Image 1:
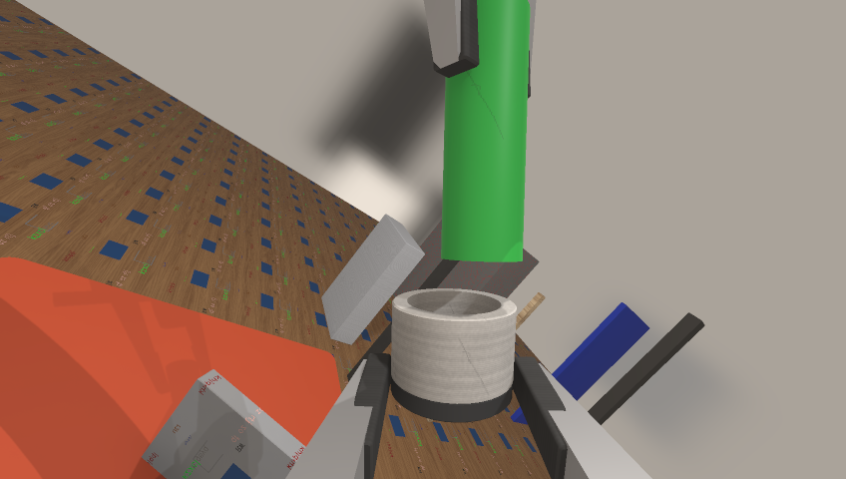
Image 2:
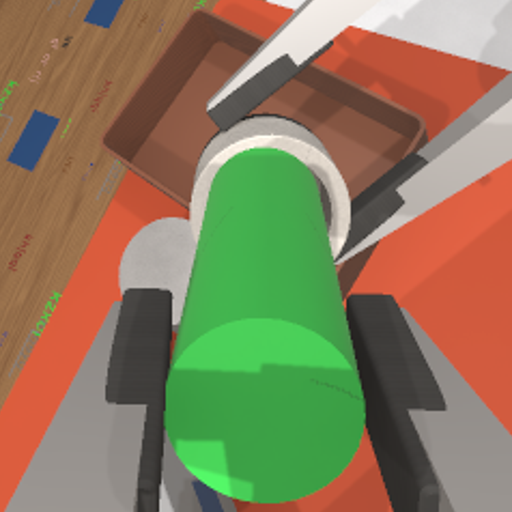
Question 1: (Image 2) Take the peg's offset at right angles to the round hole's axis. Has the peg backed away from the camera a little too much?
No
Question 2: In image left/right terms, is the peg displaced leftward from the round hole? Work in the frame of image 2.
Yes
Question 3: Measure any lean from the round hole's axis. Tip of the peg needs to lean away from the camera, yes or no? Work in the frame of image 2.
Yes
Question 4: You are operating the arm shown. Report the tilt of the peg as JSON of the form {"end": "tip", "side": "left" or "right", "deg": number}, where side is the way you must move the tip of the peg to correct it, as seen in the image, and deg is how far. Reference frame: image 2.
{"end": "tip", "side": "left", "deg": 3}
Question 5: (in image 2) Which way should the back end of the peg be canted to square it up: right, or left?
It should be canted right.
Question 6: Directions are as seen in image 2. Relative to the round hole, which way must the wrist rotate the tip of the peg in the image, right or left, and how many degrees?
Left, 3 degrees
